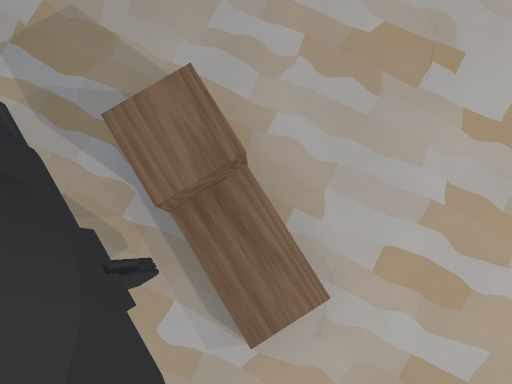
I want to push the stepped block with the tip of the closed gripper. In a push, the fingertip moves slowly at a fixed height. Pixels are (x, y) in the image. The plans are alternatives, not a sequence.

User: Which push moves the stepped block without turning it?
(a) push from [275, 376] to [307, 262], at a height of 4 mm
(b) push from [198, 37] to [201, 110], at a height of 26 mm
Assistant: (b)
